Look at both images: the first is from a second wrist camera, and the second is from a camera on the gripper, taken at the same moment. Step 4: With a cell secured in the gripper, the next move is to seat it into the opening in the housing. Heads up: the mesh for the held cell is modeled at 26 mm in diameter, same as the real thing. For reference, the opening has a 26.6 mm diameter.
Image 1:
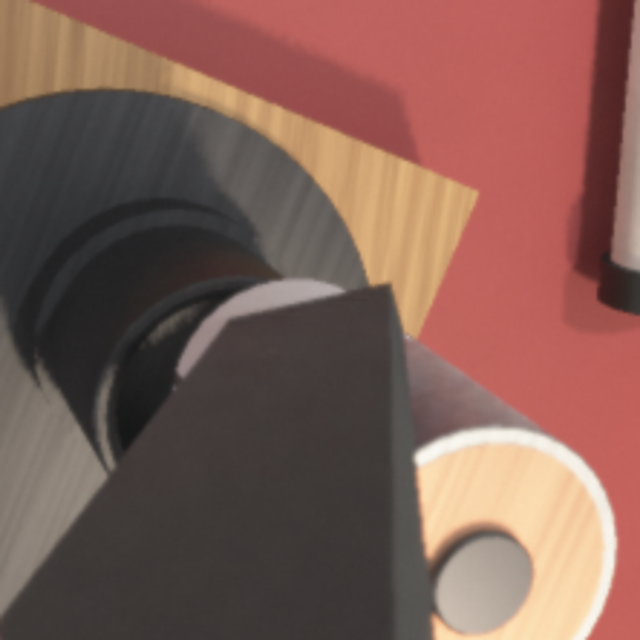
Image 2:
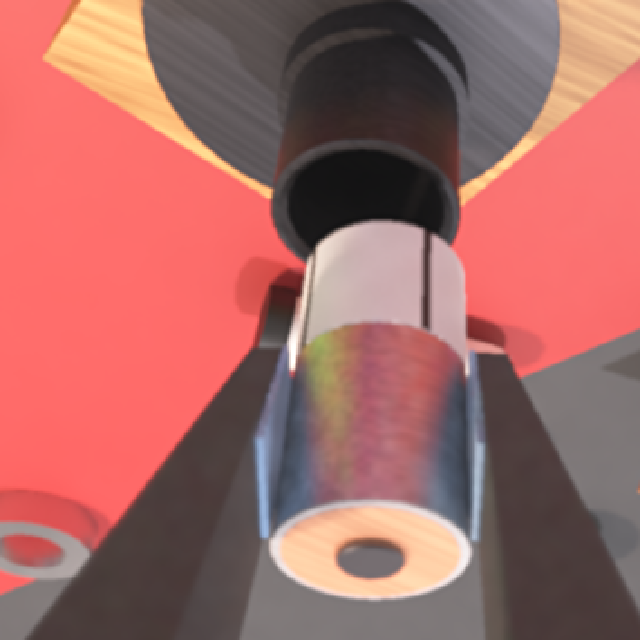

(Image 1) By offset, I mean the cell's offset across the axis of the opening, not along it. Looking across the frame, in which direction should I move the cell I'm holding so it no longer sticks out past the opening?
To the left.

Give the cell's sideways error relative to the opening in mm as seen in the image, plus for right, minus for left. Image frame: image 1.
+4 mm

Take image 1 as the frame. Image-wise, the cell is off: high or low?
High

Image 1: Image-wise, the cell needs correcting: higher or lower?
Lower

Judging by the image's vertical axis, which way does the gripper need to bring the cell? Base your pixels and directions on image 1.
Down
